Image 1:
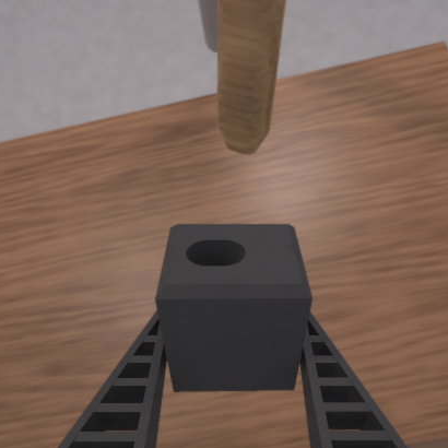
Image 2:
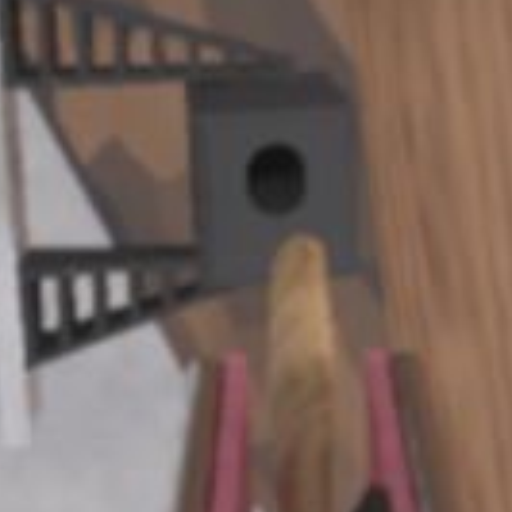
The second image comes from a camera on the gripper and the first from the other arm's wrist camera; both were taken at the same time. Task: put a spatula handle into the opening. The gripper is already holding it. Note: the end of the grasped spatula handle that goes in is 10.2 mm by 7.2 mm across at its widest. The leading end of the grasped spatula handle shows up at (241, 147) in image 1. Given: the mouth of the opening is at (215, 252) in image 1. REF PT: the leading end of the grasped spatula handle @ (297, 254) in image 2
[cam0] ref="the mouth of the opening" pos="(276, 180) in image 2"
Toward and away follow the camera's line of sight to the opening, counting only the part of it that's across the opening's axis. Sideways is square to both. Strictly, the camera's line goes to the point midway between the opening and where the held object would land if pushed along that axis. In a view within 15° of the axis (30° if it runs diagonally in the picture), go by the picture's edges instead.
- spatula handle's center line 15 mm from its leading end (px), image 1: (248, 55)
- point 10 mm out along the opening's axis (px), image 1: (214, 213)
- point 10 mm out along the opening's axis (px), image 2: (284, 195)
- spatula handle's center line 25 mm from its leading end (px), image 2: (299, 323)
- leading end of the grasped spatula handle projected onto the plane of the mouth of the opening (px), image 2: (278, 209)
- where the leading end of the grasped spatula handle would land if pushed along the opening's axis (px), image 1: (240, 252)

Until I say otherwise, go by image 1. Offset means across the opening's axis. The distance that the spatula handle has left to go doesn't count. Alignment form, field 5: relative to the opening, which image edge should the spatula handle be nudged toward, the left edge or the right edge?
Left edge

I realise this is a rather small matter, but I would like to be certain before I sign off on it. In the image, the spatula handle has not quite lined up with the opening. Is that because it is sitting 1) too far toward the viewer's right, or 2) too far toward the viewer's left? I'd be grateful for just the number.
1

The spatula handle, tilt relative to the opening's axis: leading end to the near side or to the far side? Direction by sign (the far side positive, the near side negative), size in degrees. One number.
8

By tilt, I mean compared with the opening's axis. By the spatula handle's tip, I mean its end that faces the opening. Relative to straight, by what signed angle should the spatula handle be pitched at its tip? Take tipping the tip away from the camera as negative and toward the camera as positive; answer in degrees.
+8°

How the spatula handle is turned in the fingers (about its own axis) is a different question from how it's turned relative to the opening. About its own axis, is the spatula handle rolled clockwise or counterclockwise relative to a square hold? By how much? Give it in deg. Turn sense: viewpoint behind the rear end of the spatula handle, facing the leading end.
28° clockwise

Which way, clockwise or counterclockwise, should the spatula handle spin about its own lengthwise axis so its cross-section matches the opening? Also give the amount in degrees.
28° counterclockwise

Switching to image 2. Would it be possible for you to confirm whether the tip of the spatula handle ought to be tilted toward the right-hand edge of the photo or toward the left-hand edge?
It ought to be tilted toward the left-hand edge.

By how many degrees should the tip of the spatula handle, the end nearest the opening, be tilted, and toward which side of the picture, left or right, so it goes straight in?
8° to the left
